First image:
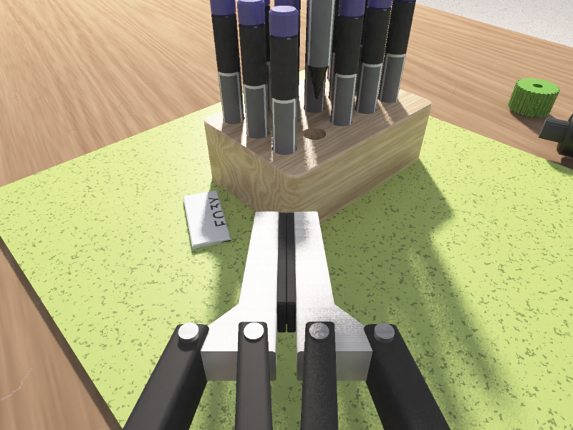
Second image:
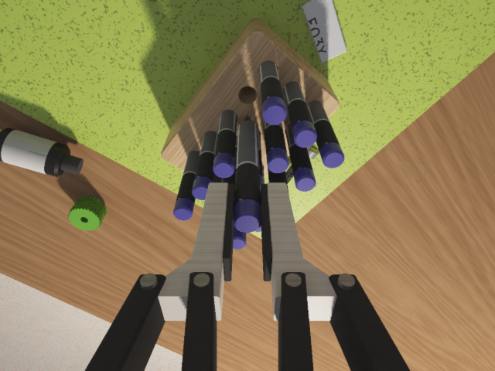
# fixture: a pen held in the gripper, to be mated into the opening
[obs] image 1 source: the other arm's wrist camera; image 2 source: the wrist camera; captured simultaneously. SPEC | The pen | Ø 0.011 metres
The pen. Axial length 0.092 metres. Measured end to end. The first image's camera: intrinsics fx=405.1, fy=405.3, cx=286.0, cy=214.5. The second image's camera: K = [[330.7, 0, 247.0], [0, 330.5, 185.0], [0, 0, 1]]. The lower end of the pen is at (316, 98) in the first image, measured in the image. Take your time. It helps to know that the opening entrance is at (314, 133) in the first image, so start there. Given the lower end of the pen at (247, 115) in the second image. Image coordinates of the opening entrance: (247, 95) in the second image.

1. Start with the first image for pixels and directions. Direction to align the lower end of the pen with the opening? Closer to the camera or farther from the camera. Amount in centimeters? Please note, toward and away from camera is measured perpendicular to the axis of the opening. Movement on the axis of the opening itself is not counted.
Closer, 0.66 cm
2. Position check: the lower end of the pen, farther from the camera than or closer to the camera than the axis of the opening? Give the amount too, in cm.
Farther, 0.66 cm
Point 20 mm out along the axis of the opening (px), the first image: (316, 94)
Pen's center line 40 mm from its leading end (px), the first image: (321, 7)
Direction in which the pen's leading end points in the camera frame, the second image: [0.00, -0.61, 0.79]
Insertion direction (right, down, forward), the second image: [0.00, -0.61, 0.79]
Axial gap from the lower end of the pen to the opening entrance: 1.51 cm
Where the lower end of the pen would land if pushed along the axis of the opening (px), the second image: (247, 105)
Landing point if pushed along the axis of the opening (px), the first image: (315, 127)
